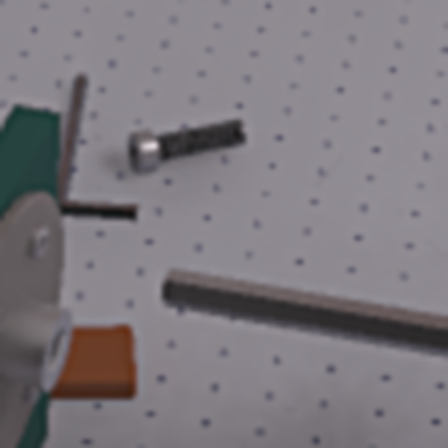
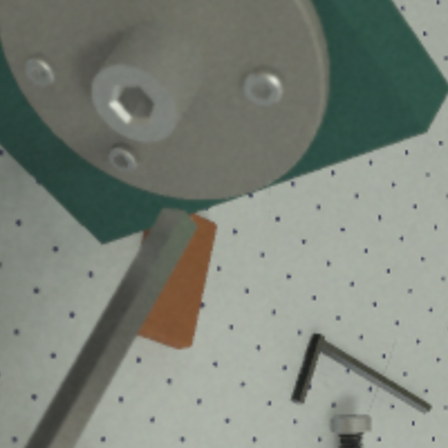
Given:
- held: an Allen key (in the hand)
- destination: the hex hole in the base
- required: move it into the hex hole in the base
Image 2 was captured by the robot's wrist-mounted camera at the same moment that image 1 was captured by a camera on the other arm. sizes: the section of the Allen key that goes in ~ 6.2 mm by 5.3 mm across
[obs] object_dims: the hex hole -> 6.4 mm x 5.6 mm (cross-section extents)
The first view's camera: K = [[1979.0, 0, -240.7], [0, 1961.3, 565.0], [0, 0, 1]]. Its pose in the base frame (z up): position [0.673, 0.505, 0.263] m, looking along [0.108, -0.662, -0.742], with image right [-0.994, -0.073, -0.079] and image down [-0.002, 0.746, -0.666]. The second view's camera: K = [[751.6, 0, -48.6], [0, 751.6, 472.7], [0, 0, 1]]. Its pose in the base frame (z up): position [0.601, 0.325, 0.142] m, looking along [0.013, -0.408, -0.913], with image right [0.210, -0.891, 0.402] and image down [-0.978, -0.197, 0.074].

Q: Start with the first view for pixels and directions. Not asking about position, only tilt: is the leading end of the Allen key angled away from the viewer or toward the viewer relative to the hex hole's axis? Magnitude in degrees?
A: 4° away

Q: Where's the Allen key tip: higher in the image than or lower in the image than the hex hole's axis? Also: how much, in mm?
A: 13.7 mm higher

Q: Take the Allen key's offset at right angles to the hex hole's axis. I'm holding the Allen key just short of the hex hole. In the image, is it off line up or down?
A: up

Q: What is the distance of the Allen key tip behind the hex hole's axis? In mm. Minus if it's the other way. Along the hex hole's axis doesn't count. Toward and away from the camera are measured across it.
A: +4.1

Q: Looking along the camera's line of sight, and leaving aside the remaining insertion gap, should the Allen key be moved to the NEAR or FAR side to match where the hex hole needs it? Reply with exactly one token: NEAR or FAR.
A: NEAR
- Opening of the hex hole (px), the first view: (57, 350)
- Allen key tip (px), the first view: (165, 287)
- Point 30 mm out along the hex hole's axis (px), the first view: (242, 397)
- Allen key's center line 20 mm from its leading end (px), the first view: (291, 309)
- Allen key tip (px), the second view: (177, 221)
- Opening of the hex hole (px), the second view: (132, 105)
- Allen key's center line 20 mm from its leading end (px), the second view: (113, 334)
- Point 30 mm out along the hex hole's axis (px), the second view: (27, 269)
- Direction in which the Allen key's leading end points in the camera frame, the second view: [0.50, -0.83, 0.24]
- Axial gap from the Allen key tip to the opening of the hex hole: 13.2 mm
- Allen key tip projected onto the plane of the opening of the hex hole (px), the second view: (222, 149)
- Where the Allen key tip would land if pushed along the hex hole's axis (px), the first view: (85, 268)

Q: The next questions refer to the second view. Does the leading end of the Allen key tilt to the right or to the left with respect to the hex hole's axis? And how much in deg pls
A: 1° left
